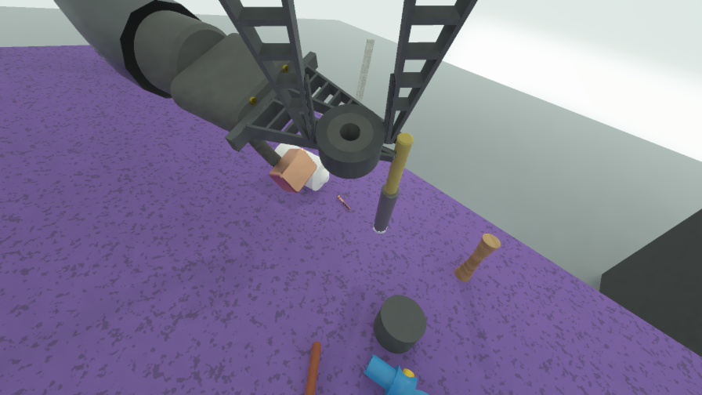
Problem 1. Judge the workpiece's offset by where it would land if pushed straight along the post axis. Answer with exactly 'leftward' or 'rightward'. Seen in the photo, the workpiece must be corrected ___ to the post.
rightward
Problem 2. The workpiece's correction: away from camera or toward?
Away from the camera.
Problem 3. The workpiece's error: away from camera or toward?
Toward the camera.
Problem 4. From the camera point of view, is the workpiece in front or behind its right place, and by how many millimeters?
In front, 17.6 mm
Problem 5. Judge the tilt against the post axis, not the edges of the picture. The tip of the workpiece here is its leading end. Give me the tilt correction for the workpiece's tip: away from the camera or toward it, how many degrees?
Toward the camera, 5.0°
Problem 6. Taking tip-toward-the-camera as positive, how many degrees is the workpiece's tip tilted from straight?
-5.0 degrees
